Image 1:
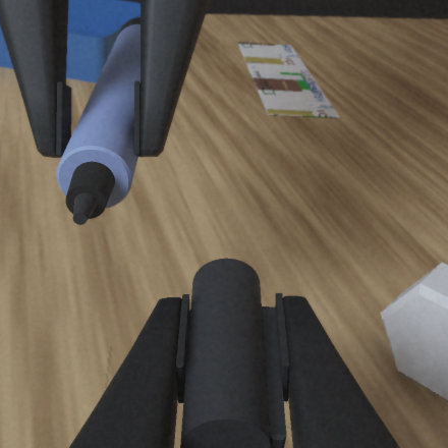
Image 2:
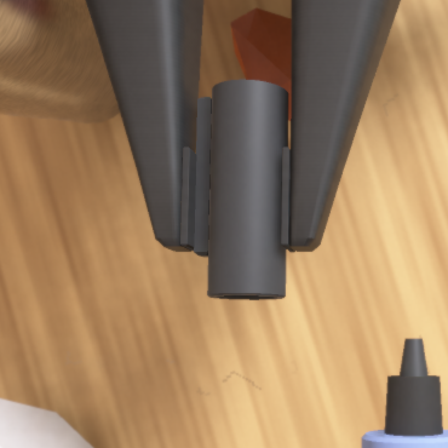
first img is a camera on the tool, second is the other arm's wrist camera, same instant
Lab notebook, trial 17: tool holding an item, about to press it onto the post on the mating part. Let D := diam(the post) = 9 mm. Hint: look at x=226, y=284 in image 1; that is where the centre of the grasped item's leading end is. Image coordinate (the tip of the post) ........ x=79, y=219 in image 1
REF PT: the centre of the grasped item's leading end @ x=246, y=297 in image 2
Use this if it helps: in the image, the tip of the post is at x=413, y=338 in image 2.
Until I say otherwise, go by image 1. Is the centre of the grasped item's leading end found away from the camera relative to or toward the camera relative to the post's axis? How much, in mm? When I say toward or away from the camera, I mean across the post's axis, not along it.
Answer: Away, 5 mm

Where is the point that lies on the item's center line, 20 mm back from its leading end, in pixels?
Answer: x=225, y=365

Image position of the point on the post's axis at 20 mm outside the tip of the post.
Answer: x=55, y=288

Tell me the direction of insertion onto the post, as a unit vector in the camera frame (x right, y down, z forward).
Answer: [-0.02, -0.47, 0.88]

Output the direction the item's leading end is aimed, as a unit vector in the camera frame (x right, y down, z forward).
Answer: [-0.02, -0.47, 0.88]

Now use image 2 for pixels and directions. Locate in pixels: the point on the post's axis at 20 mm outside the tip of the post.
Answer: x=413, y=210

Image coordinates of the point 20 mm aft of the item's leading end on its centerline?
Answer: x=249, y=181

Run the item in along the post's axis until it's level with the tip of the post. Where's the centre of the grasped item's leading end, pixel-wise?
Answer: x=246, y=339

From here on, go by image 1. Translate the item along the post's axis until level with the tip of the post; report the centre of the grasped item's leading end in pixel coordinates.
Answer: x=226, y=260
